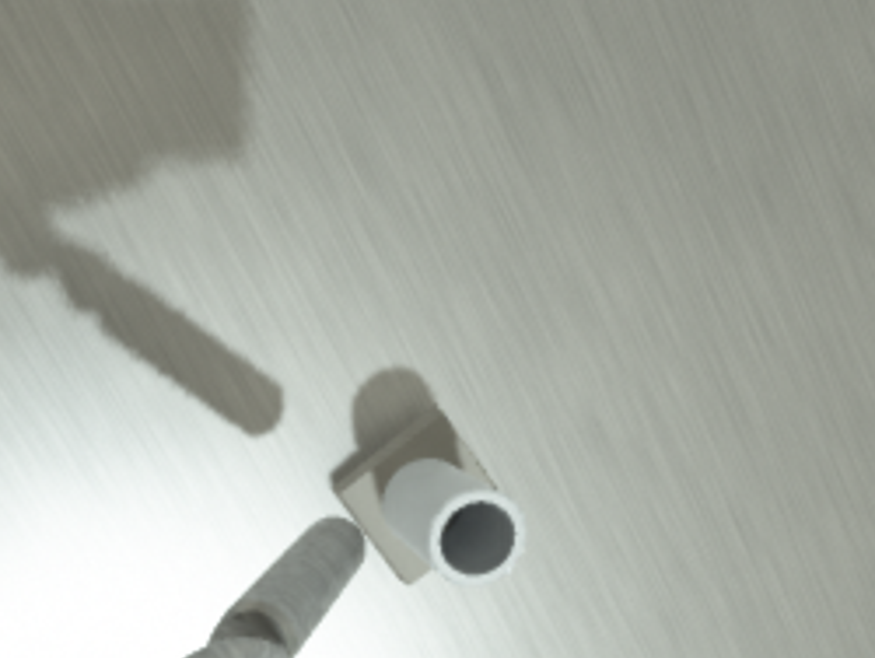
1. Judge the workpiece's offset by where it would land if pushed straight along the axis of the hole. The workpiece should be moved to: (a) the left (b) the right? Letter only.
b
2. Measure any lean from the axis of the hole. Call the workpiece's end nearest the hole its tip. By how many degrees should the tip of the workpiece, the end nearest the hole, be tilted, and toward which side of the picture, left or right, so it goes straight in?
20° to the left
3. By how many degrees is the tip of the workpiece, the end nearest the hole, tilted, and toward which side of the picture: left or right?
20° to the right
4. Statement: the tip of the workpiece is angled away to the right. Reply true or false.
true
